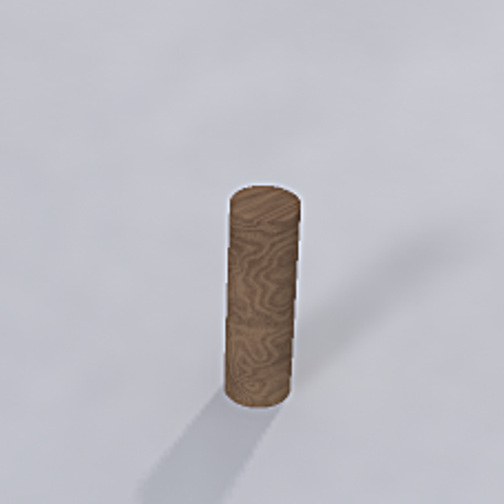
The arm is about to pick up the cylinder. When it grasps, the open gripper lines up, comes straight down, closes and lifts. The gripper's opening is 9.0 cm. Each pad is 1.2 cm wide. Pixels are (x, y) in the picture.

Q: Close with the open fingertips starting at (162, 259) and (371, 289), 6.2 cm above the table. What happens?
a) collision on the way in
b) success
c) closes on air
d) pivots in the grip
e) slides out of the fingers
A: b
